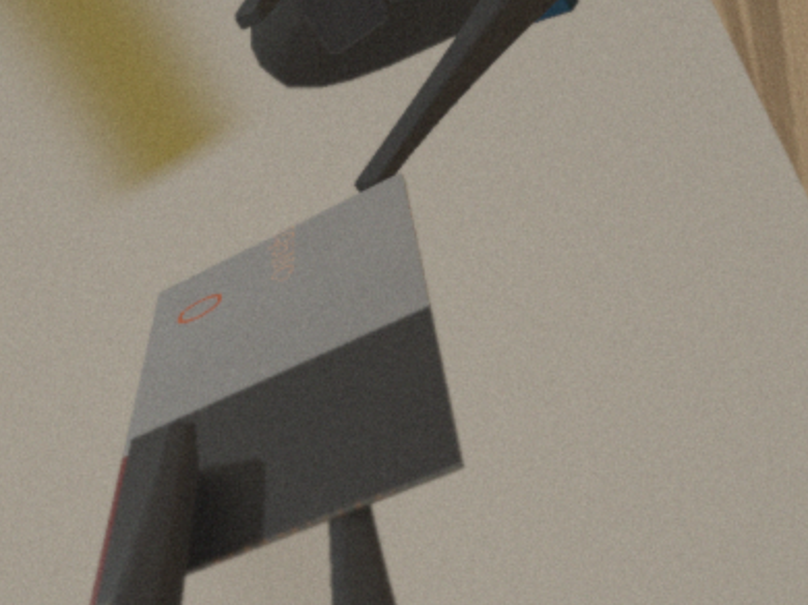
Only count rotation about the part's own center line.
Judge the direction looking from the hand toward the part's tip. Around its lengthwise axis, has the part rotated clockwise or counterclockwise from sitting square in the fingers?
Counterclockwise
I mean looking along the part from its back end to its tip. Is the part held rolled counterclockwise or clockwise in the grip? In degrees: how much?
28° counterclockwise
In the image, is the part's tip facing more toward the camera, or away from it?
Away
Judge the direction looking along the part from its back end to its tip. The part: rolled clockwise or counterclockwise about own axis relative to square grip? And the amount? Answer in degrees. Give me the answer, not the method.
28° counterclockwise
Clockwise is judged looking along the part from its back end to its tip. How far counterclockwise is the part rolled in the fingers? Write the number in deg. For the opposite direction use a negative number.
28
